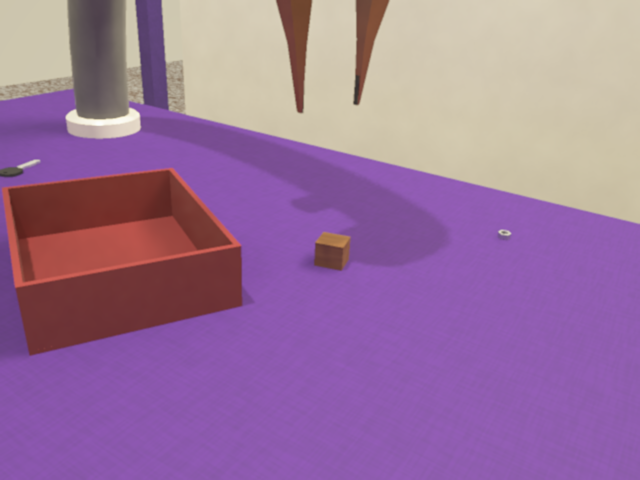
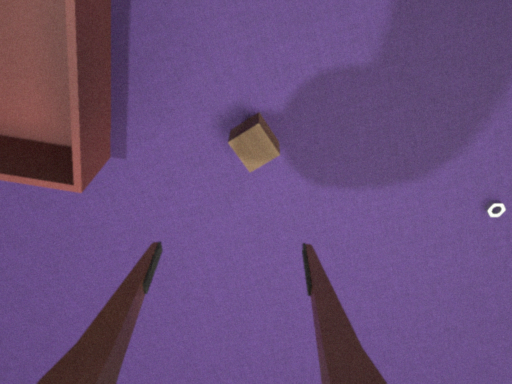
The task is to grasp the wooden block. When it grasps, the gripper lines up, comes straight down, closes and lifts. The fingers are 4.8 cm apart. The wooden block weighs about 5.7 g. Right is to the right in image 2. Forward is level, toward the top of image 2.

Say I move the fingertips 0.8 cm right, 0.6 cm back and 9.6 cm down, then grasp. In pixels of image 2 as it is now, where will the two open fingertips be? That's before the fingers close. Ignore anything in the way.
(215, 151) and (301, 151)

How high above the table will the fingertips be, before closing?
2.6 cm

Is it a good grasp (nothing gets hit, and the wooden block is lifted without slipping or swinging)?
No

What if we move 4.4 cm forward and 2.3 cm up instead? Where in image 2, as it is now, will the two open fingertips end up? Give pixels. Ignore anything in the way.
(120, 156) and (320, 158)

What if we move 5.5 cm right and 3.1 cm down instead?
(312, 201) and (430, 202)

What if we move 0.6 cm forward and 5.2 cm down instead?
(185, 165) and (292, 166)

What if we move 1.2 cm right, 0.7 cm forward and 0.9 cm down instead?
(199, 215) and (335, 216)

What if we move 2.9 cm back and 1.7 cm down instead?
(179, 276) and (295, 278)

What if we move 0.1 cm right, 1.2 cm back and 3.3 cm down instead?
(183, 221) and (295, 222)

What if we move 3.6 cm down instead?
(180, 195) and (295, 196)
